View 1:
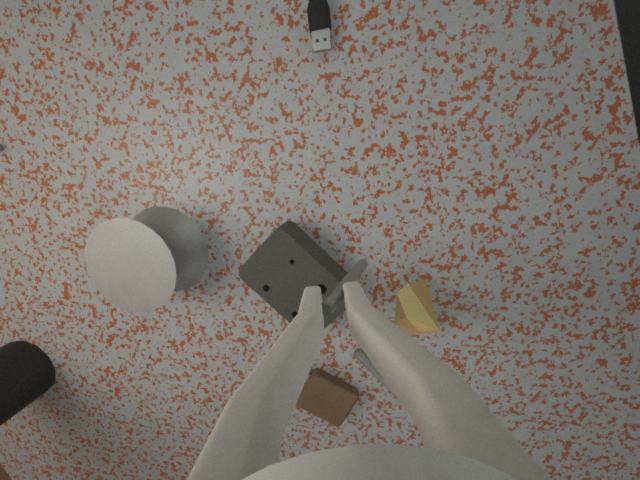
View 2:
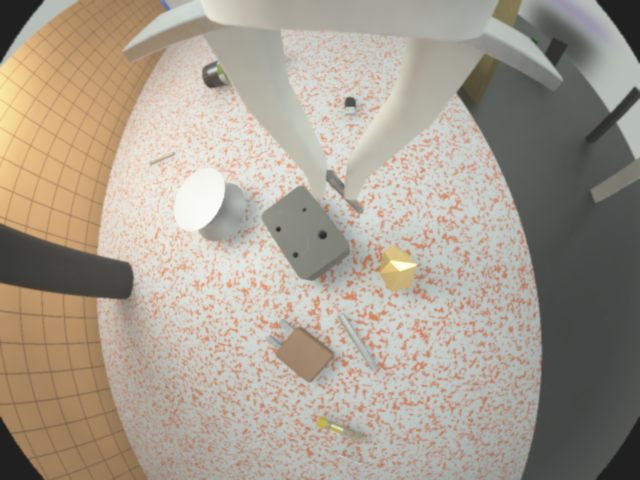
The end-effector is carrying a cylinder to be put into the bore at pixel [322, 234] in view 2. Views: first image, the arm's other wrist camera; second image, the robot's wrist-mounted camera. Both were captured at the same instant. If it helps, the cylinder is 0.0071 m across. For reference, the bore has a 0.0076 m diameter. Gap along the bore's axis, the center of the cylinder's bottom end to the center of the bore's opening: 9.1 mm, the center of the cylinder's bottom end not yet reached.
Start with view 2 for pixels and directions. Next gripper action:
Tilt the cylinder's back end 15 degrees to the right and 5 degrees toward the viewer, pivoting on its tip. Move the cylinder 36.8 mm to the left and 8.4 mm toward the viewer. Then slide it straight in.
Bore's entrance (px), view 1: (321, 289)
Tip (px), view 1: (362, 264)
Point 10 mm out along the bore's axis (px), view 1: (319, 295)
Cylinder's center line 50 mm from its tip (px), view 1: (335, 297)
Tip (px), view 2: (360, 209)
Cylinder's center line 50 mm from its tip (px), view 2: (337, 184)
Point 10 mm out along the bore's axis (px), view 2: (320, 231)
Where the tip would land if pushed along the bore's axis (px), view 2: (360, 213)
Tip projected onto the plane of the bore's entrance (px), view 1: (362, 259)
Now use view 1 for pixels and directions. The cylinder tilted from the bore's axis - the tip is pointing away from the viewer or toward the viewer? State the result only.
Toward
